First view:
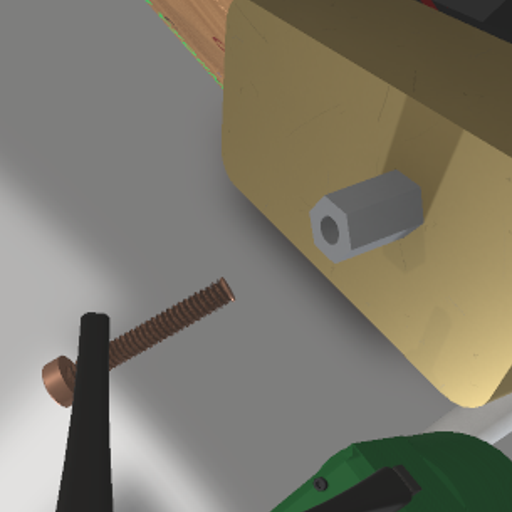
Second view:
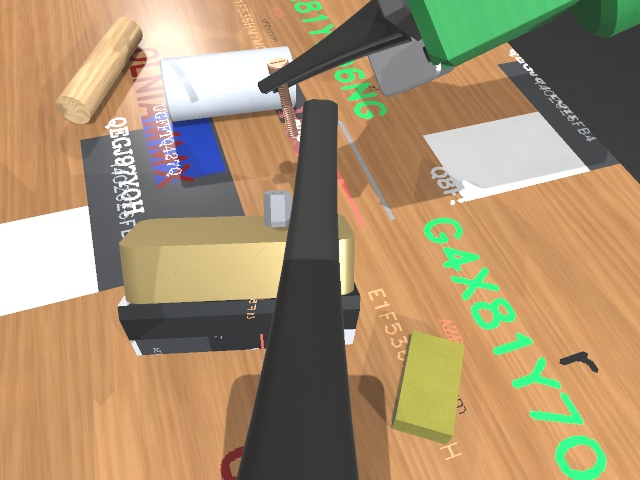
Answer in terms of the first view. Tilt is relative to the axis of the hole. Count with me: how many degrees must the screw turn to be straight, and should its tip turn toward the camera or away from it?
27 degrees, away from the camera.
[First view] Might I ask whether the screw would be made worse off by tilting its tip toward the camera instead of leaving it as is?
Yes
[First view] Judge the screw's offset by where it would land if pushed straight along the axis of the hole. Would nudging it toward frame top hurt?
No
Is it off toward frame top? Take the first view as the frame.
No
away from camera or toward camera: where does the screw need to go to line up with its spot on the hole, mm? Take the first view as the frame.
away from camera, 7.3 mm
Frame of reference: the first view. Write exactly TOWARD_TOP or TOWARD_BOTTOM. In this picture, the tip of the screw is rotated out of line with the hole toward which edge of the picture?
TOWARD_TOP
